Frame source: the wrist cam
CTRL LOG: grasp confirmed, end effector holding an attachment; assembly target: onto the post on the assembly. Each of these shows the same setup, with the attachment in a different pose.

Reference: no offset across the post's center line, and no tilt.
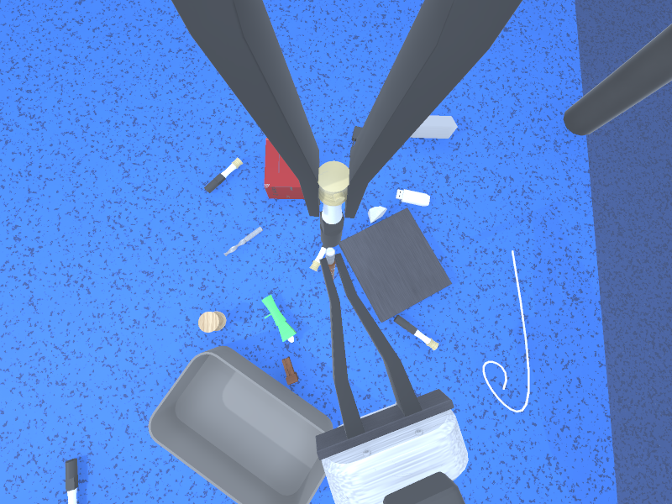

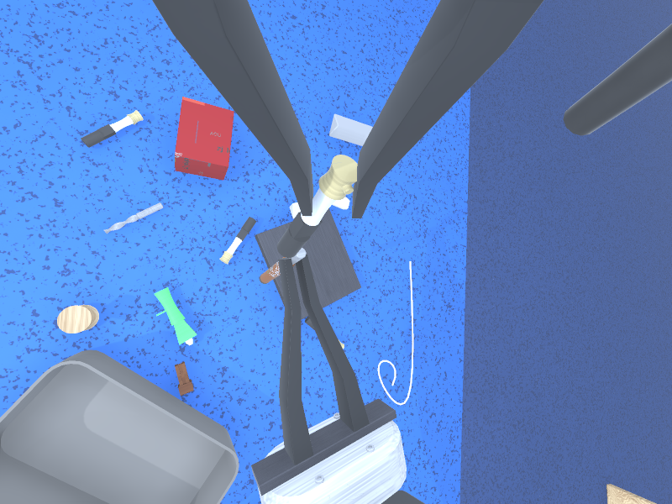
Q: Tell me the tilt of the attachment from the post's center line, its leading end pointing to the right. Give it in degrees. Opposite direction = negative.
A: -3
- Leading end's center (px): (287, 248)
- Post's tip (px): (301, 252)

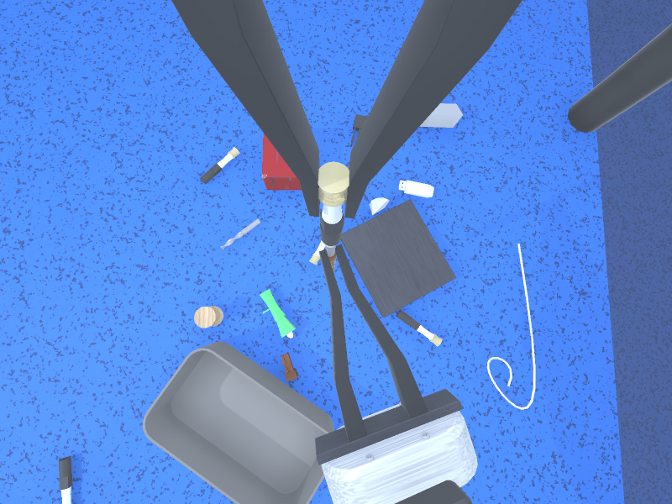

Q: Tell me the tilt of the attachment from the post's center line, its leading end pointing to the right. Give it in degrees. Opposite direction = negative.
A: 0
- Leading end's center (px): (331, 236)
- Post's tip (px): (330, 242)

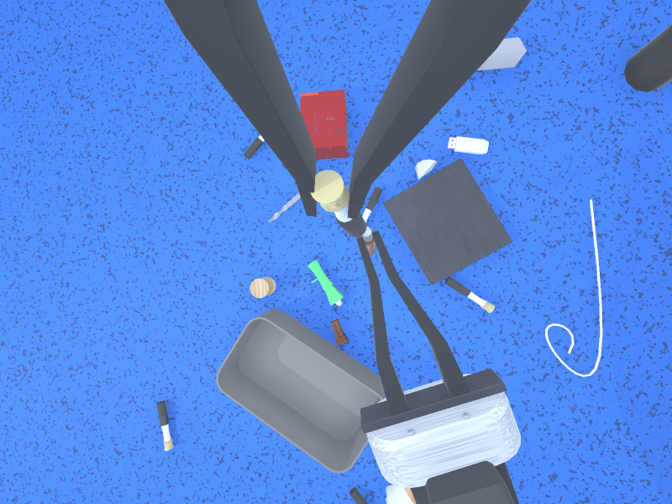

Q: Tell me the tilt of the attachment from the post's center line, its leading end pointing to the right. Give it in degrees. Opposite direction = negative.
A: 5
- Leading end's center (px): (356, 227)
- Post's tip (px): (366, 231)

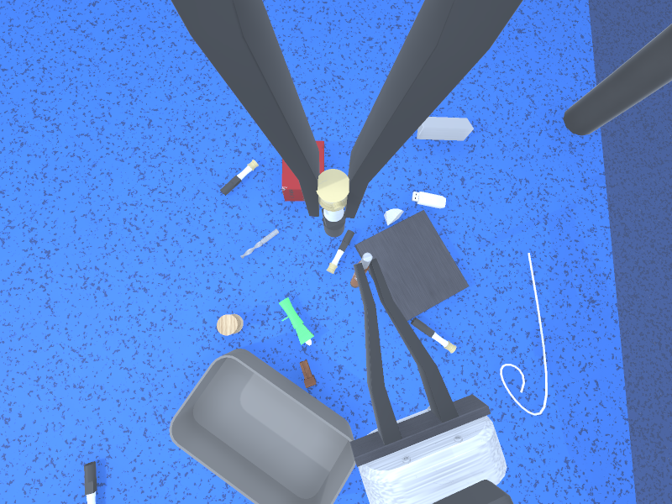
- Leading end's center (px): (334, 227)
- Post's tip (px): (367, 257)
